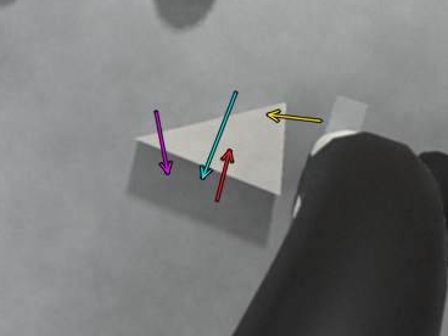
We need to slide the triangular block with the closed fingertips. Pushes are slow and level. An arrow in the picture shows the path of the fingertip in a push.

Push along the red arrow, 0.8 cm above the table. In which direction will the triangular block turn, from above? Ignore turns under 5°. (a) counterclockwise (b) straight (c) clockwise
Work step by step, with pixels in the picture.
The push goes from (217, 200) to (229, 151).
In the picture, it goes mostly up.
The center of mass is at (232, 145).
The push's line passes through the center of mass.
Pushing up, through the center of mass, slides it with almost no turn.
Answer: b
